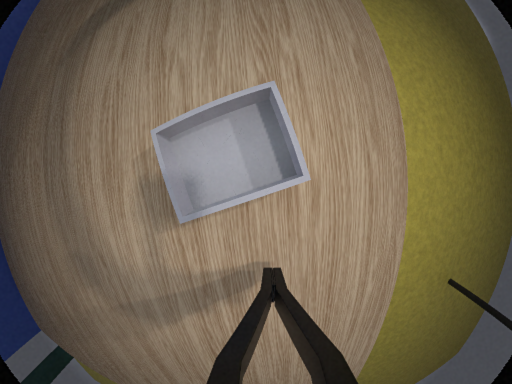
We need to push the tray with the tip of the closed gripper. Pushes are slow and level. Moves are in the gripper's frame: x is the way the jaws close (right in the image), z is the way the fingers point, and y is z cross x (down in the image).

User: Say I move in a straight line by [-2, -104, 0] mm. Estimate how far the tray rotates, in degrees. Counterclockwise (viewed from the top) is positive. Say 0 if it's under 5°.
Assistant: 37

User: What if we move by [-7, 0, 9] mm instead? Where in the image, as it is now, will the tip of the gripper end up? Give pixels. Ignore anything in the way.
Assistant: [263, 270]

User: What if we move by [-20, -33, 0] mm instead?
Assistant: [246, 237]
